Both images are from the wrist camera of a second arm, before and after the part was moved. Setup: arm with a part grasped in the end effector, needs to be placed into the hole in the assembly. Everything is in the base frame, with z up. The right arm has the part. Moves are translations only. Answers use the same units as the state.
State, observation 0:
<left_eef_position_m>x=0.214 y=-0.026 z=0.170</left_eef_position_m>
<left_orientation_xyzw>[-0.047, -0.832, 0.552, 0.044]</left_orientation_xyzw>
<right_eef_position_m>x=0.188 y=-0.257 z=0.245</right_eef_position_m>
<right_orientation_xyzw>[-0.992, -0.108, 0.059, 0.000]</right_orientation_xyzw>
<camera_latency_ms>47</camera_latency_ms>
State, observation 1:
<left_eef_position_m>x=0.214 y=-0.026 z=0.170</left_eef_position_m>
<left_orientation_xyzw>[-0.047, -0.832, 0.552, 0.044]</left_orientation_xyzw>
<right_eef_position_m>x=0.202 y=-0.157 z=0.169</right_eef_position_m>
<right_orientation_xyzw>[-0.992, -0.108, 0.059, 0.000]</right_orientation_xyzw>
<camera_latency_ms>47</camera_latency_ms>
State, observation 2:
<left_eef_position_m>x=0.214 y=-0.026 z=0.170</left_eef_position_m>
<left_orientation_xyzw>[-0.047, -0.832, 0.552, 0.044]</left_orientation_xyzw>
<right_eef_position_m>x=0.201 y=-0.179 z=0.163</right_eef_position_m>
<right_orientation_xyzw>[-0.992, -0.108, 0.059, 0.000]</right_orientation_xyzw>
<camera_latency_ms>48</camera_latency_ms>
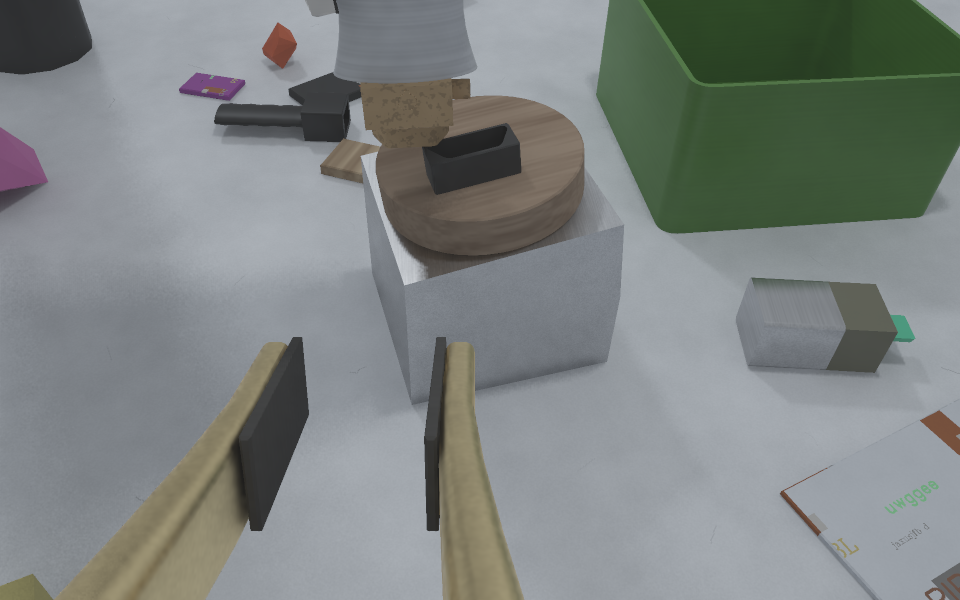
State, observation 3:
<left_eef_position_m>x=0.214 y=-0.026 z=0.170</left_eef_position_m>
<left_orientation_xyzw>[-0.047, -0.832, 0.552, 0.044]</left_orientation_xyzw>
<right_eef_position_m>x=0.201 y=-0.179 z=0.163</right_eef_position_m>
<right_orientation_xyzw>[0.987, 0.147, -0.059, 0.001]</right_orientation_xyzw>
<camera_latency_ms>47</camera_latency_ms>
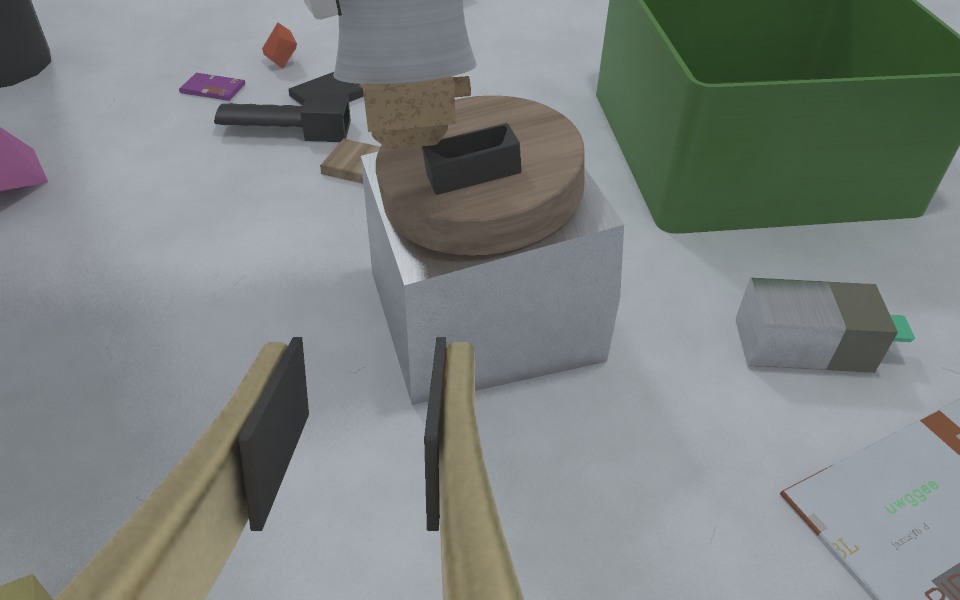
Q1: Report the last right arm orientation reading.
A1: [0.987, 0.147, -0.059, 0.001]
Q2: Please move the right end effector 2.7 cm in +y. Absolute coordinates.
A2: x=0.201 y=-0.152 z=0.163
